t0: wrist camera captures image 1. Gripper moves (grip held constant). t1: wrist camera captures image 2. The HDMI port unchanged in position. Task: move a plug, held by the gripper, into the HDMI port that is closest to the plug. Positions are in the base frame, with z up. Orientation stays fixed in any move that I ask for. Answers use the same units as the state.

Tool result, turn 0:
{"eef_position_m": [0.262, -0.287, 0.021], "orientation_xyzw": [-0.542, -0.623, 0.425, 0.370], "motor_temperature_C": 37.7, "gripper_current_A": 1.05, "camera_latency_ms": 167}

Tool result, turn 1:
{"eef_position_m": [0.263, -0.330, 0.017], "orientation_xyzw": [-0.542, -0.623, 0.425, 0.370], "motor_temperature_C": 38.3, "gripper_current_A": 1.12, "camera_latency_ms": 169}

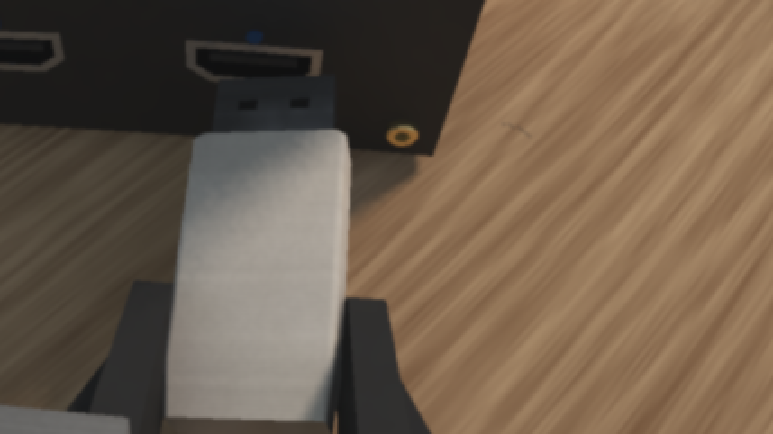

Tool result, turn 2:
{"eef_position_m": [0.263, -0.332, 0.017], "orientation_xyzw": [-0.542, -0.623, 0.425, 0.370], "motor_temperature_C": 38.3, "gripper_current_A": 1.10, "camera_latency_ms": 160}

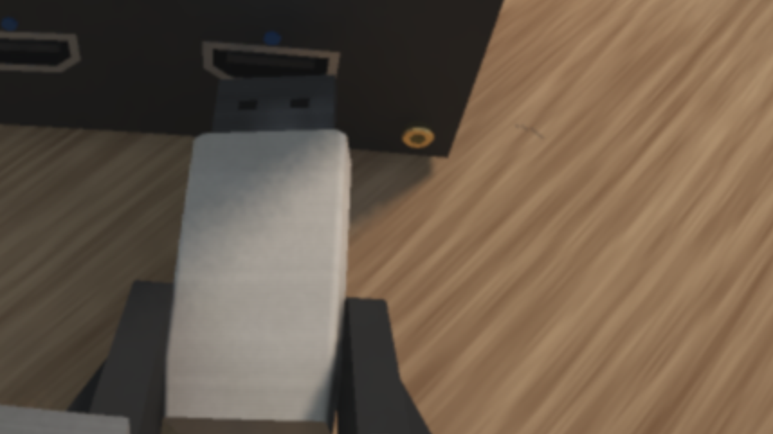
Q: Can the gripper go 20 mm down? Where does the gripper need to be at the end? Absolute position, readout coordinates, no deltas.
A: [0.263, -0.332, -0.003]
